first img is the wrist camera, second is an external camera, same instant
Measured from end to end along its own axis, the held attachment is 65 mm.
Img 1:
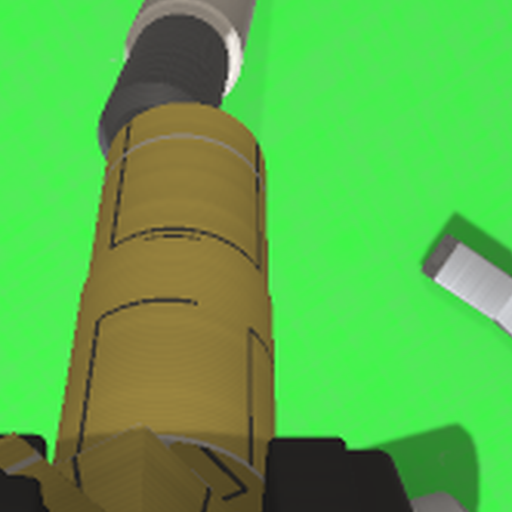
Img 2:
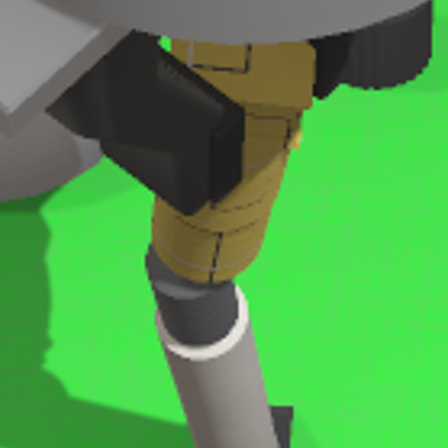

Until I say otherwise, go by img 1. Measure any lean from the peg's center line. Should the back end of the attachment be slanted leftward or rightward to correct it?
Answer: It should be slanted leftward.

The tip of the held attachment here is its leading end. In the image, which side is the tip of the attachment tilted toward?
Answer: Left

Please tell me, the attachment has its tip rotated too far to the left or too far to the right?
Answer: Too far to the left.

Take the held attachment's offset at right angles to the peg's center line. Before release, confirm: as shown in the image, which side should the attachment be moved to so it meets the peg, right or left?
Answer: Left

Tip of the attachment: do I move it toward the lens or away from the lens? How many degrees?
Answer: Away from the lens, 6°

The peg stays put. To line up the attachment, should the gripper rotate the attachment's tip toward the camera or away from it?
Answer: Rotate the tip 6° away from the camera.
